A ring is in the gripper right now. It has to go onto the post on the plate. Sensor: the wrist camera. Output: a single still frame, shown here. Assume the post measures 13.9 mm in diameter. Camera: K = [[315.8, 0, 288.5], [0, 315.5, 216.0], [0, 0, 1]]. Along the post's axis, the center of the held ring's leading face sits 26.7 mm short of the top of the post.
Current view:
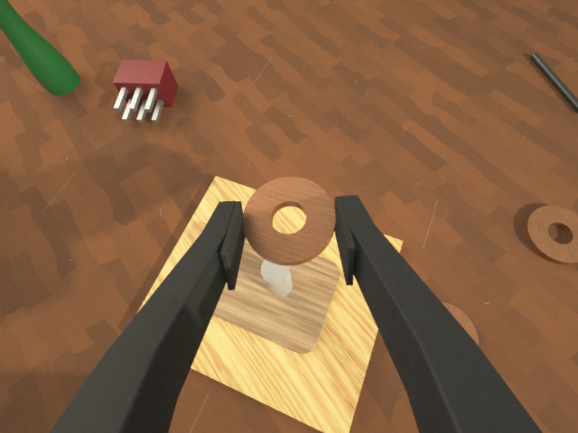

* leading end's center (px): [289, 221]
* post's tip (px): [275, 269]
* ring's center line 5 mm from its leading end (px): [288, 217]
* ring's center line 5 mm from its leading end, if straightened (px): [289, 217]
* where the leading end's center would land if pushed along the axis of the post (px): [291, 242]
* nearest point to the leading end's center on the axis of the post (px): [269, 252]
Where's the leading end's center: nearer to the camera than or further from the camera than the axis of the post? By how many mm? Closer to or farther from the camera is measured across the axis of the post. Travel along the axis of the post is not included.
further, 12 mm
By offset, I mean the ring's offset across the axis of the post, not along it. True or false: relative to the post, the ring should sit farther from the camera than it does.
False
